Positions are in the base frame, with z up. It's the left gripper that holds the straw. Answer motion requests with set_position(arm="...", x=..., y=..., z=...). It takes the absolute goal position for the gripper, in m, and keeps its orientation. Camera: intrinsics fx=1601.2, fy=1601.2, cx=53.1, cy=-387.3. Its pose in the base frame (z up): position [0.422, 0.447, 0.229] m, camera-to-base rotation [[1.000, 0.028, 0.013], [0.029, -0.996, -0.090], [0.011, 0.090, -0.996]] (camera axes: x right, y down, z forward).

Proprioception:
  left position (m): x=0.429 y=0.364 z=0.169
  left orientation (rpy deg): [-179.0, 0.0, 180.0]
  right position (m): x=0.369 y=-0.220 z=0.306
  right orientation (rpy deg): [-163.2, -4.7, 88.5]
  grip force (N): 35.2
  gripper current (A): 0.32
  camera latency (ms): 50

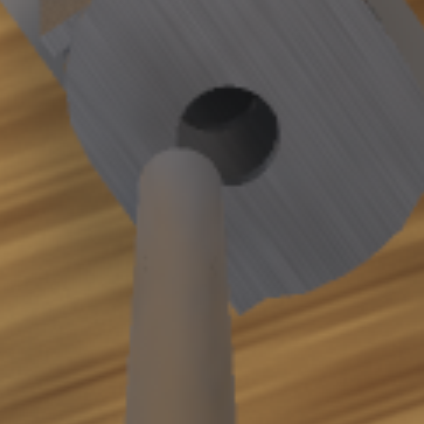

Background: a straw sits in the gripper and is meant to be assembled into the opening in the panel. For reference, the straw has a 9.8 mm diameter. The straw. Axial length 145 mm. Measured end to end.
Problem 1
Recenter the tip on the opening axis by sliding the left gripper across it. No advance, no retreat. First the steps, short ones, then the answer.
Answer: Now at x=0.429 y=0.364 z=0.169
Move by x=0.007 y=0.002 z=0.000
x: 0.429 + 0.007 = 0.436
y: 0.364 + 0.002 = 0.366
z: 0.169 + 0.000 = 0.169
Answer: set_position(arm="left", x=0.436, y=0.366, z=0.169)

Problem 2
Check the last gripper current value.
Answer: 0.32 A
